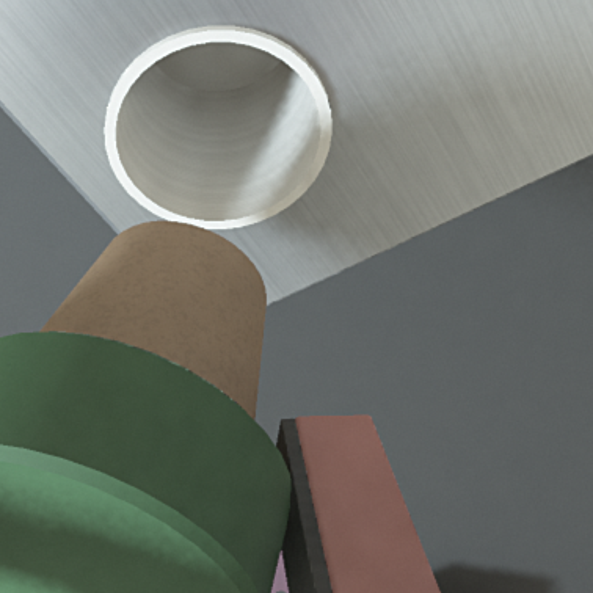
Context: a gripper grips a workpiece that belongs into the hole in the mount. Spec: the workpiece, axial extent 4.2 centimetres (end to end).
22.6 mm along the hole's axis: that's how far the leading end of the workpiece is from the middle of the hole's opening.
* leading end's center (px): (182, 287)
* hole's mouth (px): (216, 138)
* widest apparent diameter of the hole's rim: 205 px
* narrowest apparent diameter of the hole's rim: 178 px
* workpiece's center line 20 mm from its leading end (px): (135, 402)
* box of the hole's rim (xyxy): [115, 41, 319, 221]
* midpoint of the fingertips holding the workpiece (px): (93, 453)
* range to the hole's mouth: 12.4 cm
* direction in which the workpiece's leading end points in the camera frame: [0.33, -0.71, 0.63]
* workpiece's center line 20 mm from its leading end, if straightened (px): (176, 401)
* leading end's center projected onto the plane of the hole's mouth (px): (188, 189)
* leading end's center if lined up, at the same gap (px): (214, 234)
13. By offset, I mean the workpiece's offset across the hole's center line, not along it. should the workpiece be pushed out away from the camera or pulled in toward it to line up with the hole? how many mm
pulled in toward the camera, 9 mm
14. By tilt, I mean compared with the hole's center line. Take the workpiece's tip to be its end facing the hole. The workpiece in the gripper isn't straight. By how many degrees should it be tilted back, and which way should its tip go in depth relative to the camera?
4°, tip away from the camera
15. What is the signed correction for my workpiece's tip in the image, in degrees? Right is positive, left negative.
-14°
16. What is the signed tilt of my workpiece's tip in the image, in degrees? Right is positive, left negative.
14°
